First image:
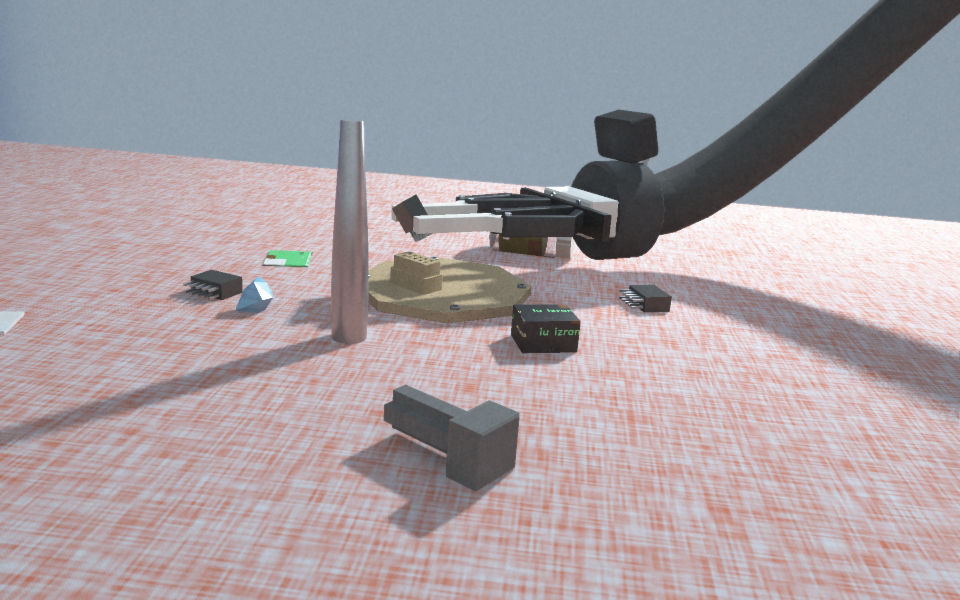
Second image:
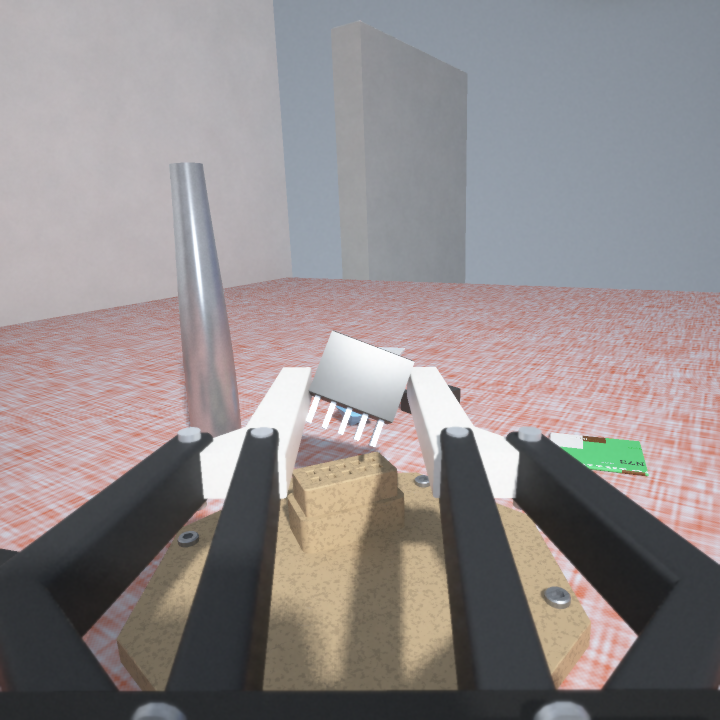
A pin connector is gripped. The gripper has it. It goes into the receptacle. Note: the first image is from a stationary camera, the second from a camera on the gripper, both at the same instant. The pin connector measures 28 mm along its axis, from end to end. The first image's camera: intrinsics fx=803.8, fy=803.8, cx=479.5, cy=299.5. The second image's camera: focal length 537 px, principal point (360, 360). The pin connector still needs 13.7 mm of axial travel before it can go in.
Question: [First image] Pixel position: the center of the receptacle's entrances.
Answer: (417, 257)

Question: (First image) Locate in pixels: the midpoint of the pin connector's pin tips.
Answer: (424, 238)

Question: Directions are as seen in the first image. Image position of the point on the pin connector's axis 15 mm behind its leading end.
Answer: (413, 218)

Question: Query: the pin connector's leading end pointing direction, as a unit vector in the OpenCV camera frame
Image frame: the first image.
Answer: [0.48, 0.87, 0.13]

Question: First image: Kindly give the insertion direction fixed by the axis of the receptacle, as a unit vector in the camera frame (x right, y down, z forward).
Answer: [-0.07, 0.94, 0.32]

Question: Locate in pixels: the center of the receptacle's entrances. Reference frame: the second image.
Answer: (344, 469)

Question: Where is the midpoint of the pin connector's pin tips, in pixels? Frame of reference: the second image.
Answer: (339, 434)

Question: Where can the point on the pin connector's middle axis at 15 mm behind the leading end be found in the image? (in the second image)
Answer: (357, 387)

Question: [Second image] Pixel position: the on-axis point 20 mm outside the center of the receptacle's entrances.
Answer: (341, 409)

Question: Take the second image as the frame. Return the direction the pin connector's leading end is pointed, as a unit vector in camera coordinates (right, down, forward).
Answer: [-0.35, 0.92, -0.17]

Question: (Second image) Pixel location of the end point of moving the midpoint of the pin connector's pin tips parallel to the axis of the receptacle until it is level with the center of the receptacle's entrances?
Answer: (342, 475)

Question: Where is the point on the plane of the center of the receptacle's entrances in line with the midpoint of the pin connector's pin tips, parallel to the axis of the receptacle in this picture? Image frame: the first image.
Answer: (423, 257)

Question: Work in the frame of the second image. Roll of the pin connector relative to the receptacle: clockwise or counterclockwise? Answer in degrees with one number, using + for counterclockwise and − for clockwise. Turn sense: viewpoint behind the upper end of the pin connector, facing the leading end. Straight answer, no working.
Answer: -23

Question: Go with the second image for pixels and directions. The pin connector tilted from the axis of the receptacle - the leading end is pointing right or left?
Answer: left

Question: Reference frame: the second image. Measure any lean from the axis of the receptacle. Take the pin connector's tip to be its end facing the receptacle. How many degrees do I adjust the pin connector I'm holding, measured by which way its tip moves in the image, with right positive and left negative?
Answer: 24°

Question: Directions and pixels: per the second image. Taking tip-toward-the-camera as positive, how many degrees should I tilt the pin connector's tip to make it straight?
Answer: -25 degrees

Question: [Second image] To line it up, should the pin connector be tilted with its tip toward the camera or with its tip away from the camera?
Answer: Tilt it 25° with its tip away from the camera.

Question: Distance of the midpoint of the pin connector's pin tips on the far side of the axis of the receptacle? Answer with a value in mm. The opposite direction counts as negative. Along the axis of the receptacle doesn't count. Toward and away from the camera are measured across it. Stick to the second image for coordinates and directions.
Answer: -4
